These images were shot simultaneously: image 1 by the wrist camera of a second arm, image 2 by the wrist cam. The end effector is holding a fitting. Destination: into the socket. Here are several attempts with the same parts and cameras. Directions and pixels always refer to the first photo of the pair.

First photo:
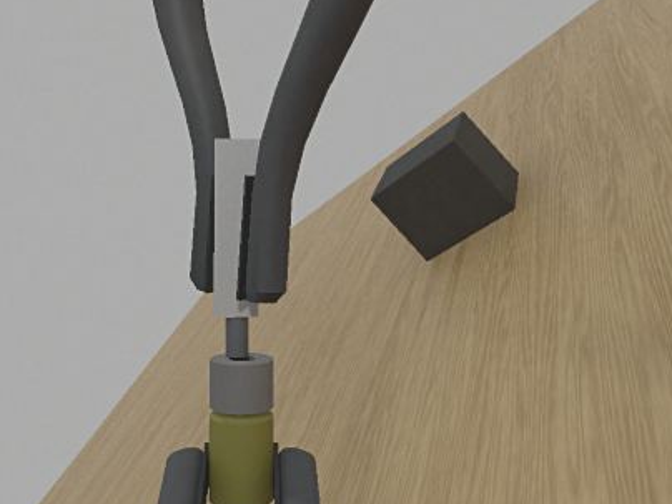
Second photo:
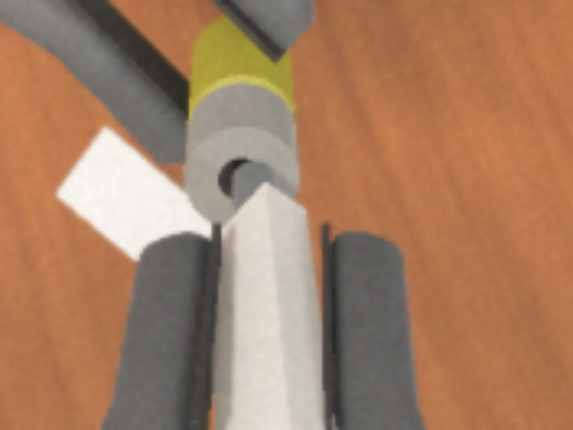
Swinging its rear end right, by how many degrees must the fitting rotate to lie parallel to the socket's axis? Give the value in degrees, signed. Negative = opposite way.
0
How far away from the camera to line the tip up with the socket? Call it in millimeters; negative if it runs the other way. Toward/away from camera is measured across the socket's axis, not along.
-0.8
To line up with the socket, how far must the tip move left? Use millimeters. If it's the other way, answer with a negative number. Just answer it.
-0.8
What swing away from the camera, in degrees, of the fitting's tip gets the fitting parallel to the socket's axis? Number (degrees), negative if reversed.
+3
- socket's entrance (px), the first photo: (241, 358)
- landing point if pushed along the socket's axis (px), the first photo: (236, 357)
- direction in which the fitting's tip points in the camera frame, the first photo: [0.01, 0.99, -0.17]
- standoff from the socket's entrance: 0.2 mm

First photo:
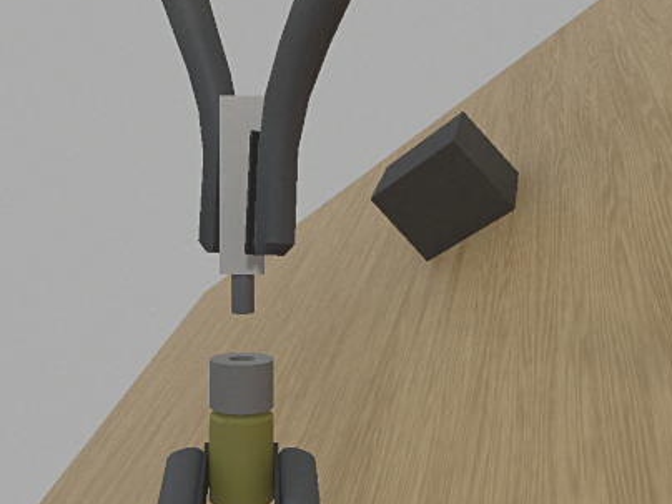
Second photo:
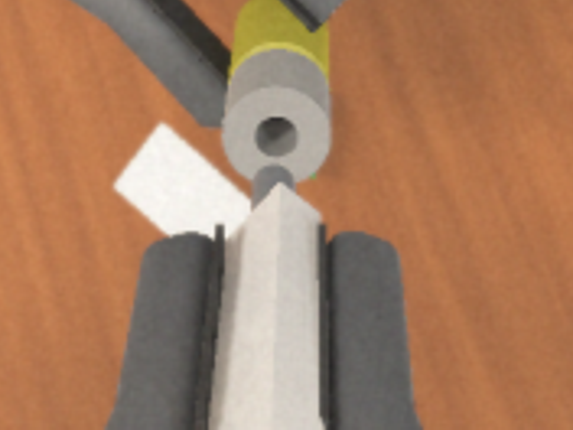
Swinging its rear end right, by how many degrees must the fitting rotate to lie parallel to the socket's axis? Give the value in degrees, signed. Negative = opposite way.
0
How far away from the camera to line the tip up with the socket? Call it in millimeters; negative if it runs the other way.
-0.1
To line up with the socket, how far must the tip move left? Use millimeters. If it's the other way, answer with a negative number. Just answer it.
+0.1
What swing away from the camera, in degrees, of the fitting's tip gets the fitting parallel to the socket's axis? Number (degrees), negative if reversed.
0
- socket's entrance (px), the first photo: (241, 358)
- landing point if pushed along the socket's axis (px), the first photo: (242, 358)
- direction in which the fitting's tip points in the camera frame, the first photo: [0.01, 0.99, -0.12]
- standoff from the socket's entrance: 7.7 mm
